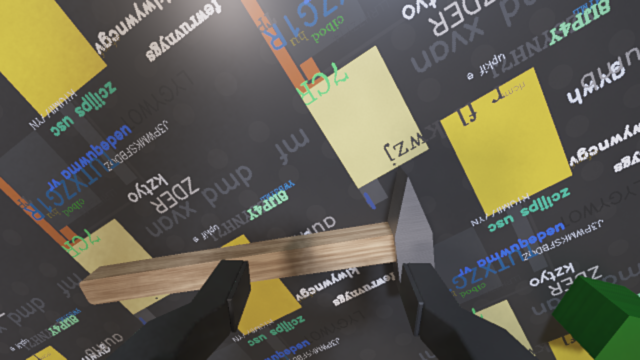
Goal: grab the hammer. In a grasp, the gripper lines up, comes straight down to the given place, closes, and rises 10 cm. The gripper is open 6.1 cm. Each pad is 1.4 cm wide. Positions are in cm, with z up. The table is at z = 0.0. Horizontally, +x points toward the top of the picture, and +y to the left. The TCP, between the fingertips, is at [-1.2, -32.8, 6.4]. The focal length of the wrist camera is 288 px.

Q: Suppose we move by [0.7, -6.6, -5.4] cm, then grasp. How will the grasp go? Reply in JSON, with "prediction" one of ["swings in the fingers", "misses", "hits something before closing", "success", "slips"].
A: {"prediction": "success"}
